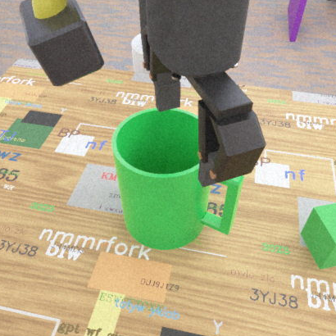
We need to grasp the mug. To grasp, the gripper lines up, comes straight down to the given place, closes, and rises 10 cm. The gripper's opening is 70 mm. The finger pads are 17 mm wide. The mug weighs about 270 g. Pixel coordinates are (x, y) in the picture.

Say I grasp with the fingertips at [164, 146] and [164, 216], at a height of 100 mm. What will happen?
It's held firmly, and lifts cleanly.
